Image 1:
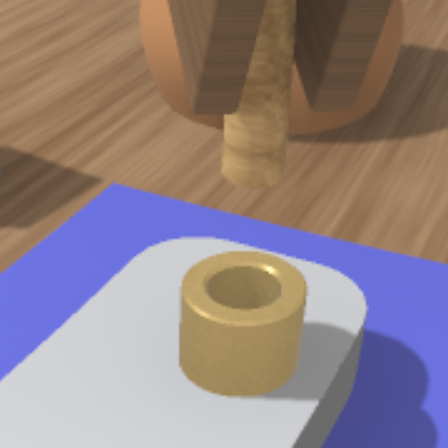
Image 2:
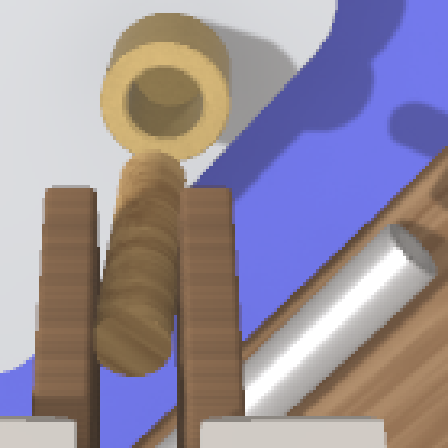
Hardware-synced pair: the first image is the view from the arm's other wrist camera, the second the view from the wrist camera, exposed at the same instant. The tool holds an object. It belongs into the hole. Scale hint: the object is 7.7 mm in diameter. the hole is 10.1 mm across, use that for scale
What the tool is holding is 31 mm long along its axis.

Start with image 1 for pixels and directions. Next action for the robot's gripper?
Tilt the object's back end 4 deg further from the camera, pivoting on its tip. Shift the object 0.2 cm further from the camera. Then guide it straight in.
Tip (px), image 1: [253, 171]
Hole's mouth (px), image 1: [244, 284]
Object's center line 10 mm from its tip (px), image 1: [257, 98]
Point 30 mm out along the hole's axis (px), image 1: [254, 77]
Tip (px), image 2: [153, 179]
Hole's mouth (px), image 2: [164, 105]
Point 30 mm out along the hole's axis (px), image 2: [148, 213]
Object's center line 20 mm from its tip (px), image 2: [140, 279]
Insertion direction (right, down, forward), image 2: [0.08, -0.56, 0.83]
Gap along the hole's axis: 1.8 cm
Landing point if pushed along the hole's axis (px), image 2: [163, 117]
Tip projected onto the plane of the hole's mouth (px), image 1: [245, 292]
